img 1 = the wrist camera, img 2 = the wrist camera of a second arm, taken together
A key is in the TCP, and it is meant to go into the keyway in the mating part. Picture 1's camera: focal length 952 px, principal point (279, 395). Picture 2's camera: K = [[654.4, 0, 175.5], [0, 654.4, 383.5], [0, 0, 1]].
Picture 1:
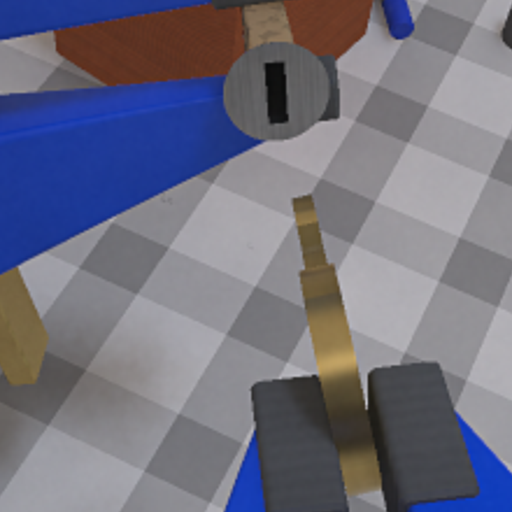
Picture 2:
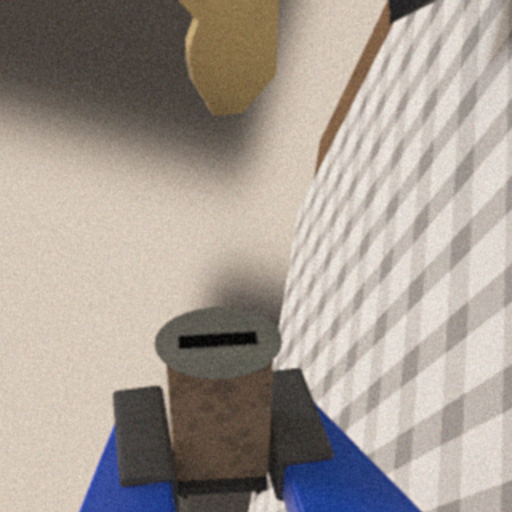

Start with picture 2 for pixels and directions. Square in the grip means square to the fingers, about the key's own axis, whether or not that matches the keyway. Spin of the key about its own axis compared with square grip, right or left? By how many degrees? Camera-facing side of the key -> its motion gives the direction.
right, 8°
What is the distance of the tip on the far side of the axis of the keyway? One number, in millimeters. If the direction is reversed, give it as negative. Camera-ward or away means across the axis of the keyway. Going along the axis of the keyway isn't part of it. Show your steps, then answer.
Picture 2: tip at (225, 111), keyway at (217, 340)
Picture 1: tip at (303, 205), keyway at (276, 93)
Let g be the gap along the axis, d the offset away from picture 2's camera, and s the offset to the right in picture 2
s ≈ 1.1 mm
In picture 2 it looks 21.3 mm out along the axis: 0.83 g + 0.56 d = 21.3
In picture 1 it looks 0.4 mm across the axis (right is positive): 0.98 d - 0.2 s = 0.4
Solving: g = 25.2 mm, d = 0.6 mm
Final answer: 0.6
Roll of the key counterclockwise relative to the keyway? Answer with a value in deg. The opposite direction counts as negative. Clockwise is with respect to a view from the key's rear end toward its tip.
8
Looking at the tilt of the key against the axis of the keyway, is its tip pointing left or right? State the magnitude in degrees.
0°
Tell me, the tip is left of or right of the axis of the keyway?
right
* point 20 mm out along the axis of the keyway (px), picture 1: (293, 173)
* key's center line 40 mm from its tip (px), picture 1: (357, 457)
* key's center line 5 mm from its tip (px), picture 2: (225, 52)
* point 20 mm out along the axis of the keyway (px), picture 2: (214, 169)
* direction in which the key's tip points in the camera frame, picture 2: [0.05, 0.79, 0.61]
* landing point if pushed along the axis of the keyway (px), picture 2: (227, 337)
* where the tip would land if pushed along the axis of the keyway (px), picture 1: (281, 100)
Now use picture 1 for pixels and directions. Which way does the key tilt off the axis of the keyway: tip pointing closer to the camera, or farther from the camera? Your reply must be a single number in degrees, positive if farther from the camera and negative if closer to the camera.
0
